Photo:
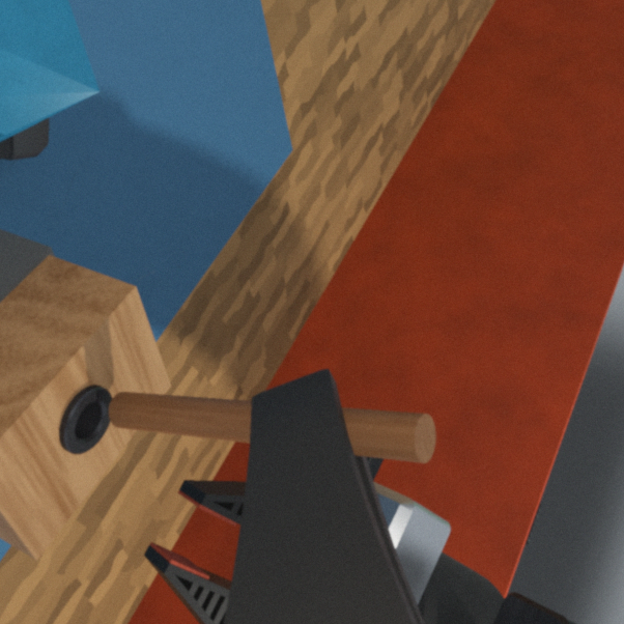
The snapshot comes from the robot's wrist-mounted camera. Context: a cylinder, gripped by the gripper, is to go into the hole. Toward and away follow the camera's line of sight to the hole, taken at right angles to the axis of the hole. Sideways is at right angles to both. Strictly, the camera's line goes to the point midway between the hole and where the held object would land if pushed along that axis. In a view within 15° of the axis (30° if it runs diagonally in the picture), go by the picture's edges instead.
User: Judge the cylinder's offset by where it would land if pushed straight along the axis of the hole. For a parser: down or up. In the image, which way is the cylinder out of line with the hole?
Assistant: up
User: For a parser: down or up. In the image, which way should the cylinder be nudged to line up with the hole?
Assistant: down
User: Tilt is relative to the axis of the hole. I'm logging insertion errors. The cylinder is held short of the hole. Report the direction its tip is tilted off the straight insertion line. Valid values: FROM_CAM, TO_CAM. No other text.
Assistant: FROM_CAM
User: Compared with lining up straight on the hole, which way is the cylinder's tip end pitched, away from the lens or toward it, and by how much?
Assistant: Away from the lens, 17°
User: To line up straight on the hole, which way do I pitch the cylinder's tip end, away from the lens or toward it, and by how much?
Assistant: Toward the lens, 17°
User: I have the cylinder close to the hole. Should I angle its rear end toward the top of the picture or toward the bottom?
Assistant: Bottom
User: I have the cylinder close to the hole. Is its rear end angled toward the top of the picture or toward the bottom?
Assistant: Top
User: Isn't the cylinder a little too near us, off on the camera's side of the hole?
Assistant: No
